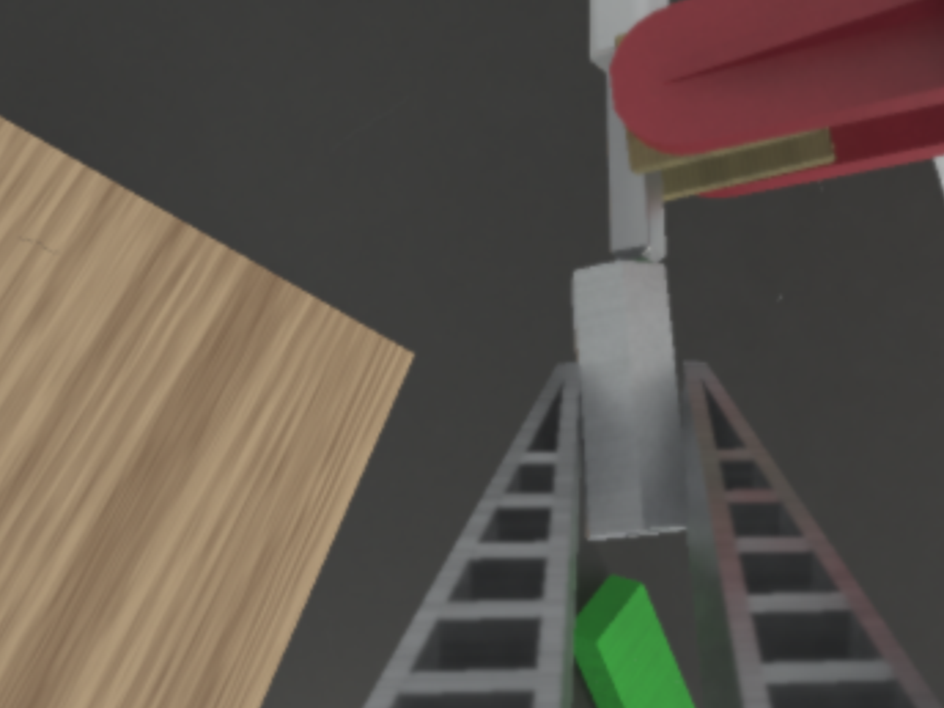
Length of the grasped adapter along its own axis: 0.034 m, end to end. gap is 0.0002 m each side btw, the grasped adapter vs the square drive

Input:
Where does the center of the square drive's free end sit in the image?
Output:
[638, 262]
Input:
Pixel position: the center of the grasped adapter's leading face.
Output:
[617, 273]
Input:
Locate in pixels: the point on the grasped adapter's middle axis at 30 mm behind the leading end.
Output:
[635, 500]
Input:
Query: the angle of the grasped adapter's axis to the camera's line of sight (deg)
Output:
75°
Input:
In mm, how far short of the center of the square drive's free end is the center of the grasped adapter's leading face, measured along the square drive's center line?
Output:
2.1 mm
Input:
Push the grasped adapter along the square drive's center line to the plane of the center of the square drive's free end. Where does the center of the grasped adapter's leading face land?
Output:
[616, 259]
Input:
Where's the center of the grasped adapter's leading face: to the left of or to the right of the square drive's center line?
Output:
Left
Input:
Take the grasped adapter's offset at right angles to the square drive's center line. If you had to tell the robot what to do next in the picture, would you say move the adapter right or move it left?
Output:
I'd say move it right.
